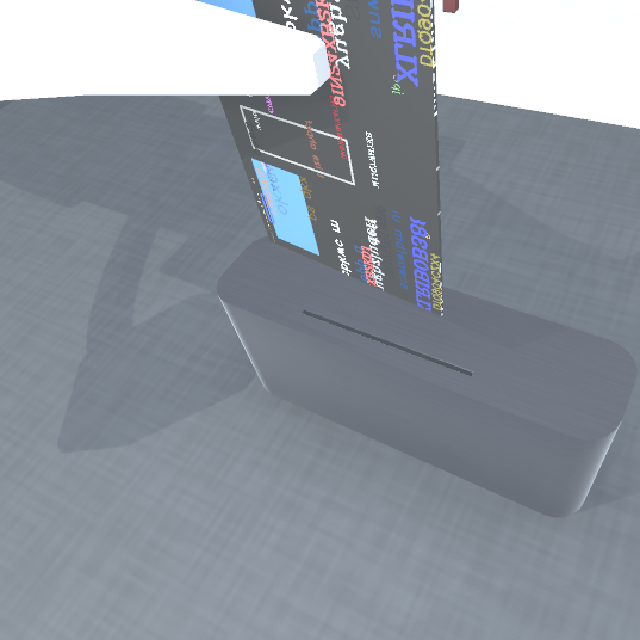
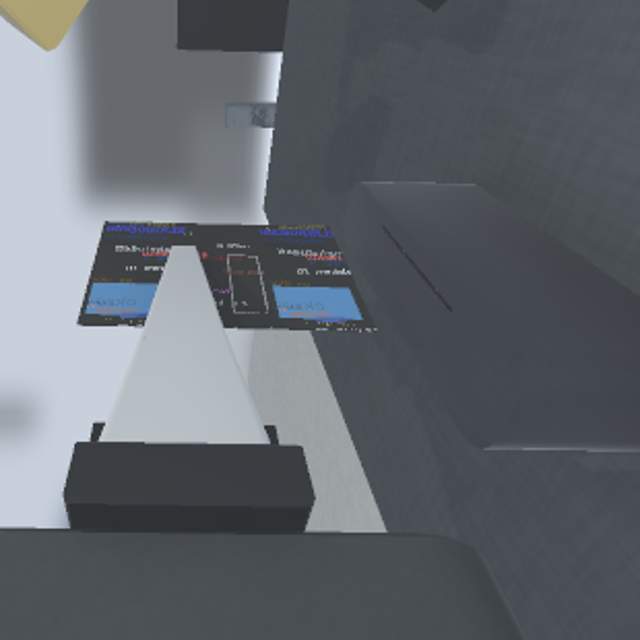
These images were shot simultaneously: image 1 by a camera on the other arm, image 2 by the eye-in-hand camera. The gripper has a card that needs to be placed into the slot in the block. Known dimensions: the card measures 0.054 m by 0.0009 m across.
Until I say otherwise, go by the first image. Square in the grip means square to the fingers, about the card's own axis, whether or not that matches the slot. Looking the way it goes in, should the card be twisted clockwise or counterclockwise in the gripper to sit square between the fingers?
It should be twisted counterclockwise in the gripper.
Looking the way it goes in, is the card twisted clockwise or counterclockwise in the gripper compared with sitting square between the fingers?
It's twisted clockwise in the gripper.
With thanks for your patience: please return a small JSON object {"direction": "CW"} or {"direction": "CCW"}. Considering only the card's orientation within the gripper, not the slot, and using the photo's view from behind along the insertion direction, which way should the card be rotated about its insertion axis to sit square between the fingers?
{"direction": "CCW"}
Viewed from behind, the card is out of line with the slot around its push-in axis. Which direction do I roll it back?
Counterclockwise
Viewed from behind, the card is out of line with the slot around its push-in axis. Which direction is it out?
Clockwise
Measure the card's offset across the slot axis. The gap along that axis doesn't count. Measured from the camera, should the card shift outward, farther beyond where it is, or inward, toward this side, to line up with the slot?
Inward
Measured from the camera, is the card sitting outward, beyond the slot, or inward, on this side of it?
Outward
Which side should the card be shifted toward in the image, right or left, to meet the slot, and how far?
Right, 5 mm
